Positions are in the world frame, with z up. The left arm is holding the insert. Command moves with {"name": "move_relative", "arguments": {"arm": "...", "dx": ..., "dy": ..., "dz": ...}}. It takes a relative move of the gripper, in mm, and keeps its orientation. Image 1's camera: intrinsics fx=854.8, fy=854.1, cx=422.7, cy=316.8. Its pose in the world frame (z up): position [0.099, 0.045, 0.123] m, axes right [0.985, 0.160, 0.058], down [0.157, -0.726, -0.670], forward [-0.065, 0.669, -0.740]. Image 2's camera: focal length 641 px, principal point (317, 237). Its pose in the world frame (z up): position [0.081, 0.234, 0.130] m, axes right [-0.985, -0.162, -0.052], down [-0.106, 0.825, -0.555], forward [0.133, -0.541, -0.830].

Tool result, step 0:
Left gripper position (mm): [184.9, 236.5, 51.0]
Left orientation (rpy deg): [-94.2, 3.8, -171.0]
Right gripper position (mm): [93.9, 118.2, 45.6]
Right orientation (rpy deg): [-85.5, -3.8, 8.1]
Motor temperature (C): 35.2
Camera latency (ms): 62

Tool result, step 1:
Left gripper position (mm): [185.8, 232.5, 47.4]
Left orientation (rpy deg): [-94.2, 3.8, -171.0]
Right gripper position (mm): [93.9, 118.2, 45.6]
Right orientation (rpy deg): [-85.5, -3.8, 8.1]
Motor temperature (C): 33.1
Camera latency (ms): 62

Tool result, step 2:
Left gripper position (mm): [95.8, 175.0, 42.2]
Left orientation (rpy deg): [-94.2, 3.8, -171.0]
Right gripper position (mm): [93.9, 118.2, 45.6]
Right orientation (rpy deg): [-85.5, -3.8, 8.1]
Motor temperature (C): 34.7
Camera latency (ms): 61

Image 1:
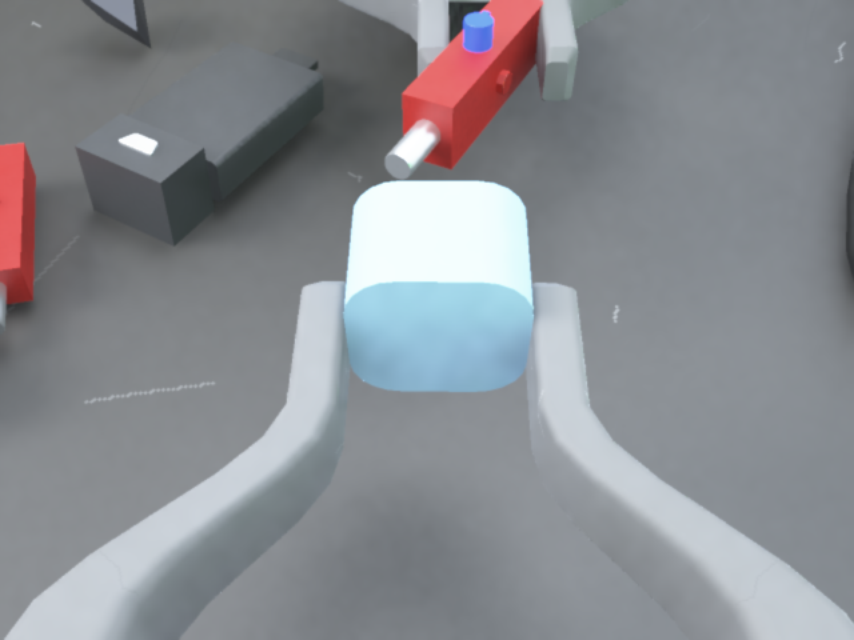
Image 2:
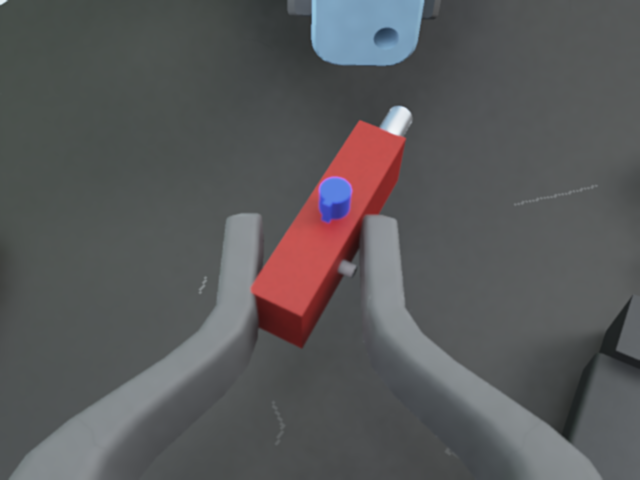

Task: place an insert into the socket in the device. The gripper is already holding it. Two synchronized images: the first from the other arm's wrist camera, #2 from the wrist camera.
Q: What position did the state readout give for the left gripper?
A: [95.8, 175.0, 42.2]
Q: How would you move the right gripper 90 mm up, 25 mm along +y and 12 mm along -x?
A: {"name": "move_relative", "arguments": {"arm": "right", "dx": -12.0, "dy": 25.0, "dz": 90.0}}
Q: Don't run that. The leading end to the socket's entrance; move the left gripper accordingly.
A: {"name": "move_relative", "arguments": {"arm": "left", "dx": 4.9, "dy": -20.1, "dz": 1.0}}
